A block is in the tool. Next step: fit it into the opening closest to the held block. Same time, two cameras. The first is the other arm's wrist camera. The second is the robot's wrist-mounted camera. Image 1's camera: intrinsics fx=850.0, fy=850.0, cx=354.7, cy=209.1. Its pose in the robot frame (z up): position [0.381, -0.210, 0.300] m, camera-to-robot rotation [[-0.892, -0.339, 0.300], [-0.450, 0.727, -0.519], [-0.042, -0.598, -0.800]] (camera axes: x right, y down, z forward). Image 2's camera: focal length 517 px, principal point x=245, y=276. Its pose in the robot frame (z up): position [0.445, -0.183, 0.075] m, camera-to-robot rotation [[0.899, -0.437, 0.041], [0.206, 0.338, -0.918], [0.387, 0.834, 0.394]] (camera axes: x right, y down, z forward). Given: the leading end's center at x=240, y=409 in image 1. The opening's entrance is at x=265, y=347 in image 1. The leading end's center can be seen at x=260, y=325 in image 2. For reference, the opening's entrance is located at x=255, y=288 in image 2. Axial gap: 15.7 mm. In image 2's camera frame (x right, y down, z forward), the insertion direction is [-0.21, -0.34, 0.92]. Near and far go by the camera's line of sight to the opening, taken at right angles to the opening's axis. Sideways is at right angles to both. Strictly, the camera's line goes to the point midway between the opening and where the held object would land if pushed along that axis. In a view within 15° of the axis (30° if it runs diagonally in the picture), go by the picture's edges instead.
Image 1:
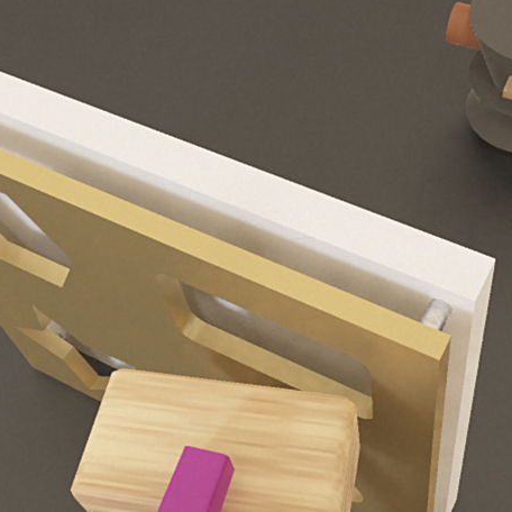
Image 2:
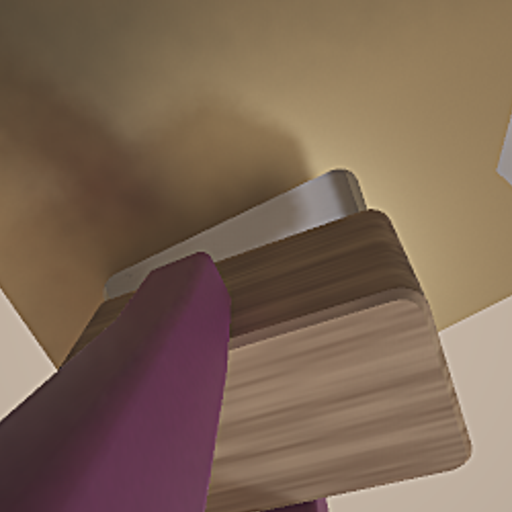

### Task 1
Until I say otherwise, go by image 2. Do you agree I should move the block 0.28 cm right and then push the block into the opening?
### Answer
No. Tilt the block's back end 18 deg right, pivoting on its leading end. Then make that move, and slide it straight in.

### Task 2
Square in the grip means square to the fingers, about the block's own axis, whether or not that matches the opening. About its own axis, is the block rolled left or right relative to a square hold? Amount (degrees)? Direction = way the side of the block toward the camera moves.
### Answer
0 deg
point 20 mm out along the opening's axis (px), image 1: x=220, y=419
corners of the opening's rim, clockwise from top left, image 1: x=152, y=268, x=369, y=363, x=373, y=423, x=180, y=334
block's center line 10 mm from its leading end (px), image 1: x=230, y=451
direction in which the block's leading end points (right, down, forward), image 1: [0.15, -0.79, 0.59]
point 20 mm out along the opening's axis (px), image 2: x=280, y=329
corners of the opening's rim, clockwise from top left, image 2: x=94, y=284, x=351, y=160, x=395, y=292, x=167, y=404
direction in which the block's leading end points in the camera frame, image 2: [0.08, -0.46, 0.88]
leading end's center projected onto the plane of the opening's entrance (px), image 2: x=242, y=293
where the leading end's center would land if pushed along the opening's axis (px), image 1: x=275, y=352
